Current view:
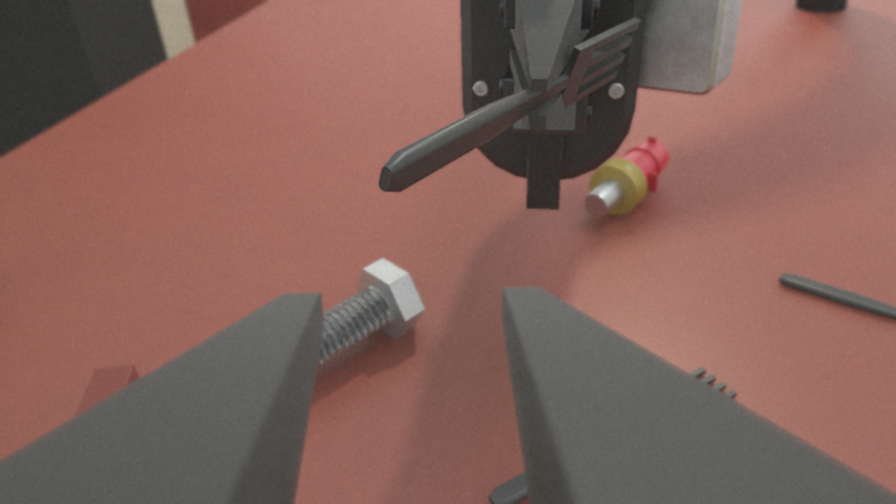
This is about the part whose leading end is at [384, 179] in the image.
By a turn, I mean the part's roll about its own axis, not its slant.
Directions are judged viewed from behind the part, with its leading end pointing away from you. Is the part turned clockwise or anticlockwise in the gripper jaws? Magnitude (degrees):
Anticlockwise, 20°
